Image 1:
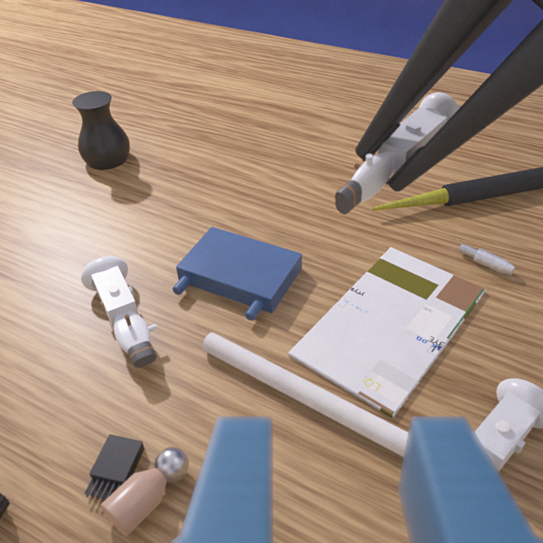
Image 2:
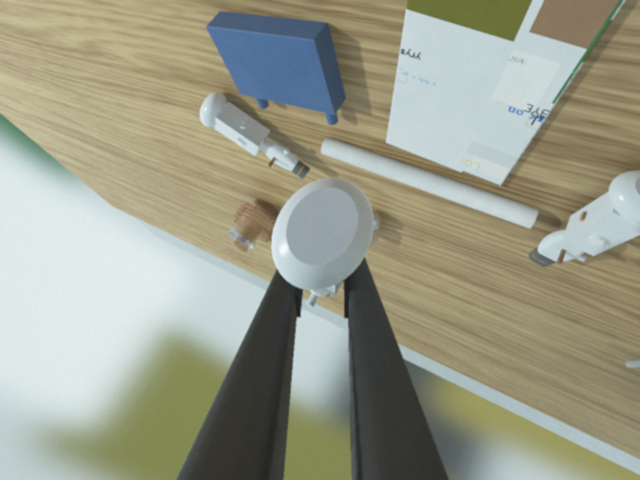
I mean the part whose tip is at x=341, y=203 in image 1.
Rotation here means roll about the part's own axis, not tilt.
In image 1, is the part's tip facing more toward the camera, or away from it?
Toward
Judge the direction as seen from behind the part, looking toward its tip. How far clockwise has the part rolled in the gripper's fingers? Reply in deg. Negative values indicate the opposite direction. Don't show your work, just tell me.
27.7
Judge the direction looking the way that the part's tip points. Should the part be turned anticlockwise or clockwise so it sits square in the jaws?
Anticlockwise
